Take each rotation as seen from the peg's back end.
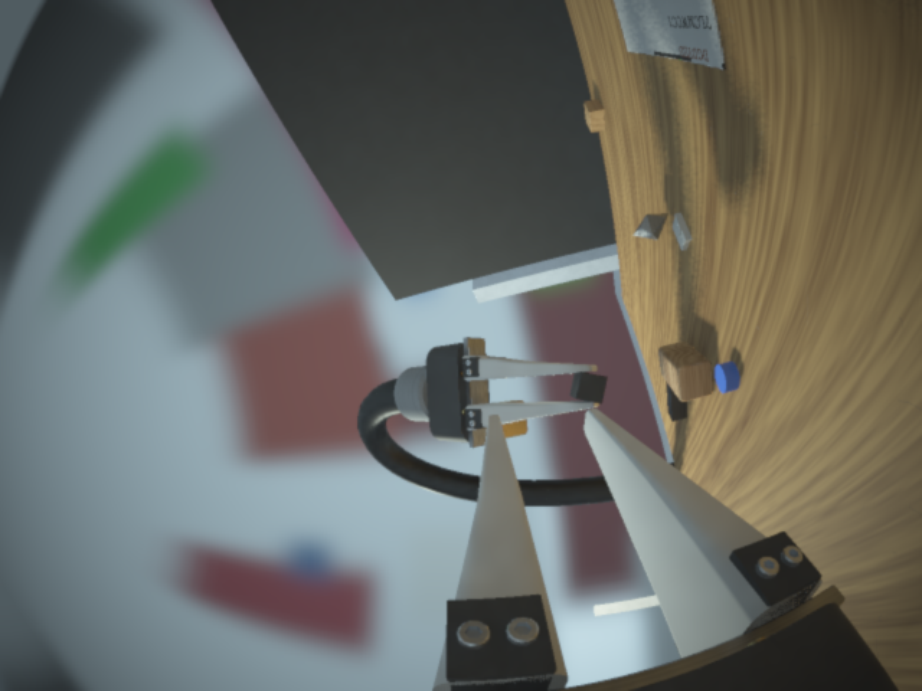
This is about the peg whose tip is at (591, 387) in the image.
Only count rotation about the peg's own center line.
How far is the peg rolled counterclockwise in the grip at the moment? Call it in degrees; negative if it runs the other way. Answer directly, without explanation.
15.5
